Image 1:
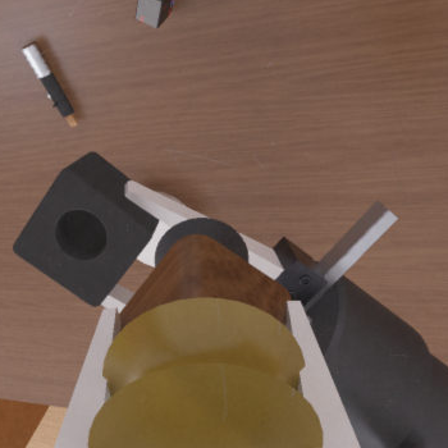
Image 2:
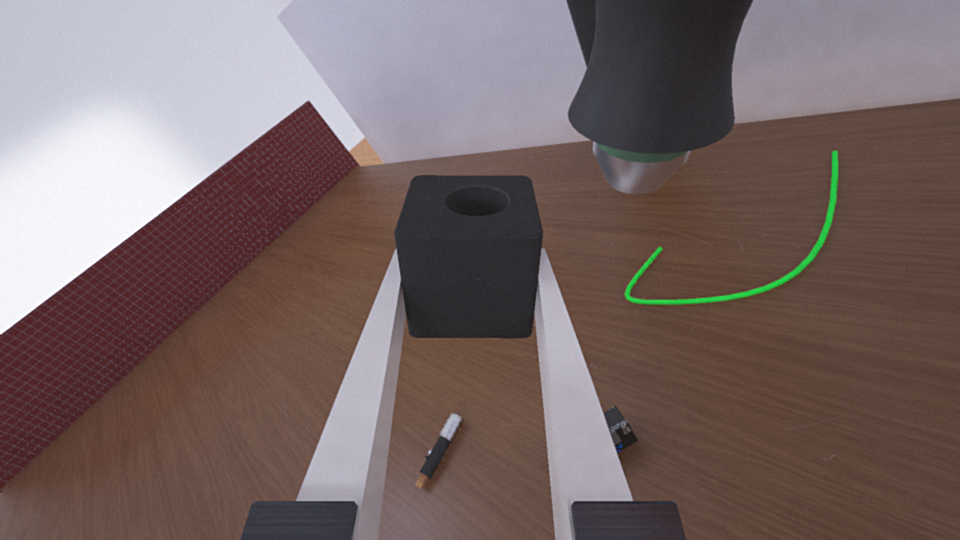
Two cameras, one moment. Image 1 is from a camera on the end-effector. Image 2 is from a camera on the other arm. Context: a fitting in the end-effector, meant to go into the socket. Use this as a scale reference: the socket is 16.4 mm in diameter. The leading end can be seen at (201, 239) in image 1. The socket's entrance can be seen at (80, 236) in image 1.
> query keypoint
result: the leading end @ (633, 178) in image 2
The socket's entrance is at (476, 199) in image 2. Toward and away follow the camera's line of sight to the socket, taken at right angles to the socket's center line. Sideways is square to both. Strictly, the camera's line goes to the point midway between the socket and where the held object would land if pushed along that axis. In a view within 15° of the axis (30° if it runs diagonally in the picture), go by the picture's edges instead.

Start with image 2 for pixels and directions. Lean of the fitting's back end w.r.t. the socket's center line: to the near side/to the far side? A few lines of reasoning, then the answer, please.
If it were straight, the fitting would be seen about 67° from end-on
It's seen about 57° from end-on
Its back end leans 67 - 57 = 10° to the near side, so its leading end points to the far side
So: near side
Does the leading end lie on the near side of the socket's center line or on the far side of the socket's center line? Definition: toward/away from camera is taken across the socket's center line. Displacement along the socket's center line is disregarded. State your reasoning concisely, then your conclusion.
Image 2: leading end at (633, 178), socket at (476, 199)
Image 1: leading end at (201, 239), socket at (80, 236)
Let g be the gap along the axis, d the offset away from image 2's camera, and s the offset to the right in image 2
s ≈ 32.3 mm
In image 2 it looks 3.6 mm out along the axis: 0.89 g + 0.45 d - 0.08 s = 3.6
In image 1 it looks 24.7 mm across the axis (right is positive): -1.0 d + 0.07 s = 24.7
Solving: g = 18.3 mm, d = -22.4 mm
So: near side
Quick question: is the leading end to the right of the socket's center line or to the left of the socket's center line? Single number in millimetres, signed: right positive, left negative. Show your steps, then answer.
Leading end at (633, 178), socket at (476, 199)
Gap along the axis ≈ 18.3 mm
Pushed straight in, it lands at (613, 261)
Its miss has a component of 140.3 px right
Scale that way ≈ 4.35 px/mm
Offset = 140.3 / 4.35 = 32.3 mm
So: 32.3
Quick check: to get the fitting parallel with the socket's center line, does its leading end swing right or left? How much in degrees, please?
left, 4 degrees
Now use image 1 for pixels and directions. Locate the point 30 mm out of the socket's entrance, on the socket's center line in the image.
(51, 270)
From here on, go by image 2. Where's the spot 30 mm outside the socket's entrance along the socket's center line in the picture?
(476, 73)
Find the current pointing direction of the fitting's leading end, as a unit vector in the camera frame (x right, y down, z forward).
[0.10, 0.69, 0.72]
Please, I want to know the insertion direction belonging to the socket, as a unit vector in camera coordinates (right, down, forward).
[0.00, 0.80, 0.60]
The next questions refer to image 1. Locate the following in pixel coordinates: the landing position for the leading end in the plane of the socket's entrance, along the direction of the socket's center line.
(204, 221)
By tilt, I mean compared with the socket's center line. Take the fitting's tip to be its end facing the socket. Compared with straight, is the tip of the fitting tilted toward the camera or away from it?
The tip is tilted 7° toward the camera.
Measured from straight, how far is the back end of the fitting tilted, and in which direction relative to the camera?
7°, away from the camera
